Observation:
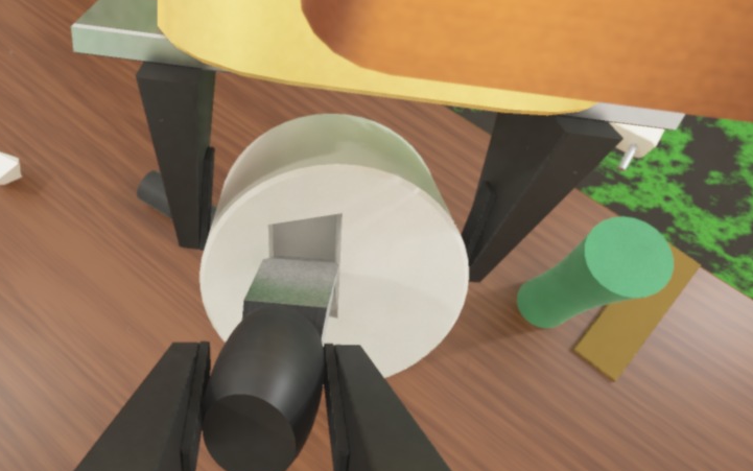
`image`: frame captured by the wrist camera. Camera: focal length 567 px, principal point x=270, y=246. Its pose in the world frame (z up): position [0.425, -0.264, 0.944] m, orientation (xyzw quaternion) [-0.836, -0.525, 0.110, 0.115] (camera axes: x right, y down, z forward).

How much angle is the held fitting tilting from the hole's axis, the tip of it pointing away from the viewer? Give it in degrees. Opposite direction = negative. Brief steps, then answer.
If it were straight, the held fitting would be seen about 35° from end-on
It's seen about 38° from end-on
Its tail end leans 38 - 35 = 3° away from the viewer, so its tip points toward the viewer
=> -3
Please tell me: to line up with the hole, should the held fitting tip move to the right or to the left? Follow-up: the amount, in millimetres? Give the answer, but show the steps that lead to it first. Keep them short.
Tip at x=299, y=290, hole at x=304, y=268
Gap along the axis ≈ 8.5 mm
Pushed straight in, it lands at x=299, y=271
Its miss has a component of 4.7 px to the left
Scale that way ≈ 3.92 px/mm
Offset = 4.7 / 3.92 = 1.2 mm
=> right, 1.2 mm
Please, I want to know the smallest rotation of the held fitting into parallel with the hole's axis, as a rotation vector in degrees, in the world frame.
[-8, 2, 8]
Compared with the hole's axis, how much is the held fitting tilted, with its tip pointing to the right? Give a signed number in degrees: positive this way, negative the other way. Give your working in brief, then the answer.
Tip at x=299, y=290
30 mm back along its center line: x=269, y=378
If it were straight, that would be at x=298, y=377
The difference has a component of 29.3 px to the left
At about 5.03 px/mm, that's 29.3 / 5.03 = 5.8 mm
Its tail end leans asin(5.8 / 30) = 11° that way, so its tip points to the right
=> 11
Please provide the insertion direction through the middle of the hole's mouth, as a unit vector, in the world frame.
[-0.67, 0.32, -0.67]
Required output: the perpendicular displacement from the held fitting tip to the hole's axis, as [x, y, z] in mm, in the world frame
[-0.1, 1.4, 0.8]
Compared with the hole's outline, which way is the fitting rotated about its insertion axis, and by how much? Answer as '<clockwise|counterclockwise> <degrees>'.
clockwise 7
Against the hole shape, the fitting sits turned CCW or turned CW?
CW
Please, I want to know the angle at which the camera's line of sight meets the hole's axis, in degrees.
32 degrees
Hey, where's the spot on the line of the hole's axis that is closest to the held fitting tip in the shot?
x=304, y=287
